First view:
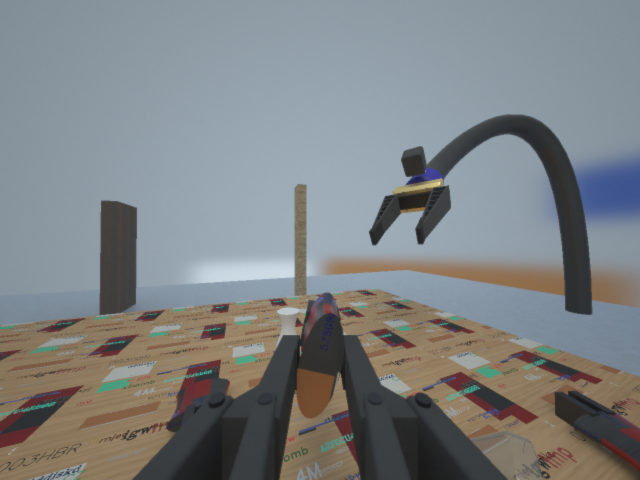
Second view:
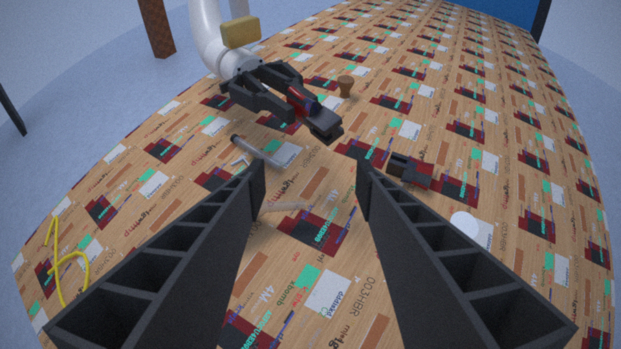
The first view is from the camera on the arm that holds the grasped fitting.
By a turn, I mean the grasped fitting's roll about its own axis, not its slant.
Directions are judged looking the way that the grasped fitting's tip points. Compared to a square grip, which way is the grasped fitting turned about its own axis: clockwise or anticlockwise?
Clockwise

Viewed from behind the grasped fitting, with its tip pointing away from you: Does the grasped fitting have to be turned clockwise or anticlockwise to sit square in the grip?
Anticlockwise

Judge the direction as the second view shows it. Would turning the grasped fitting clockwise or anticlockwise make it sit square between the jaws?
Clockwise
